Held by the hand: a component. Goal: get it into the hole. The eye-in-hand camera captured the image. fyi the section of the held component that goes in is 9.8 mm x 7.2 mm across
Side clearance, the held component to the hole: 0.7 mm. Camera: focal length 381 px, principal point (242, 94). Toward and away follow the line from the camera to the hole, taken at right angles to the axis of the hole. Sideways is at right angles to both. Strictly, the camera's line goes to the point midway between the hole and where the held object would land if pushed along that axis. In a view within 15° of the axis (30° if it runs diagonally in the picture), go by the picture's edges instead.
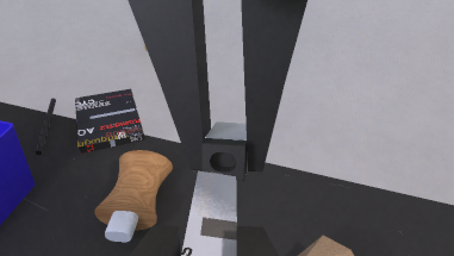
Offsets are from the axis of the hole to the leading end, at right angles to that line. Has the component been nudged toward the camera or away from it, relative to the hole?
Toward it

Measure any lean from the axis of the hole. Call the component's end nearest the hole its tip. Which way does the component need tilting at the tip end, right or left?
Right

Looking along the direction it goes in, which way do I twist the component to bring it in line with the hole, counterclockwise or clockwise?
Twist it 9° counterclockwise.

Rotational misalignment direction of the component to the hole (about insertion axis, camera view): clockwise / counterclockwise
clockwise
